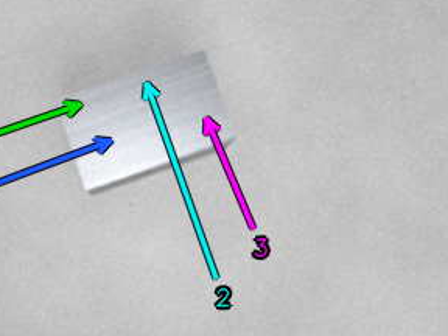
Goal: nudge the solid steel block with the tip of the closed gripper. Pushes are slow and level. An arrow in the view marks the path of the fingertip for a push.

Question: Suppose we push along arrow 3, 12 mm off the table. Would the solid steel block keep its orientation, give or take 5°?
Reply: No
